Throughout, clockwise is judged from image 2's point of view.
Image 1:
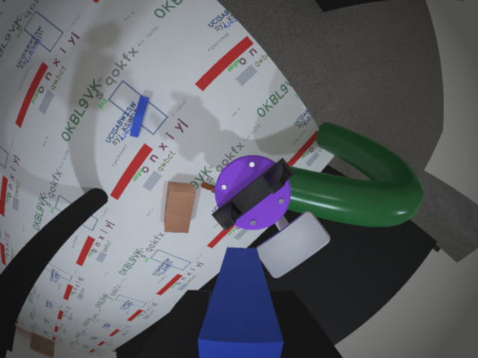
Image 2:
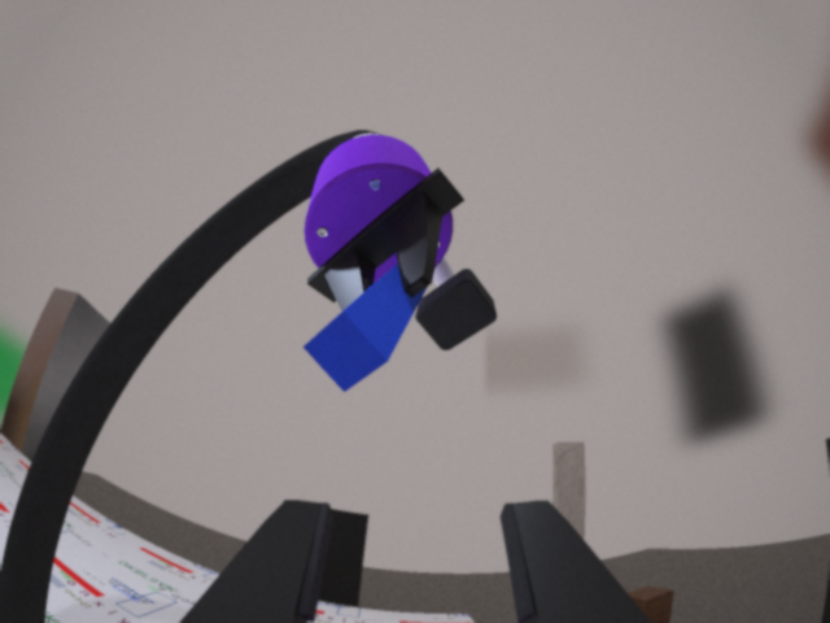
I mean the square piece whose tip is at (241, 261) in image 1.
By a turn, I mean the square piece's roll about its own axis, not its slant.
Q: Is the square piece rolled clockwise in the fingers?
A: no
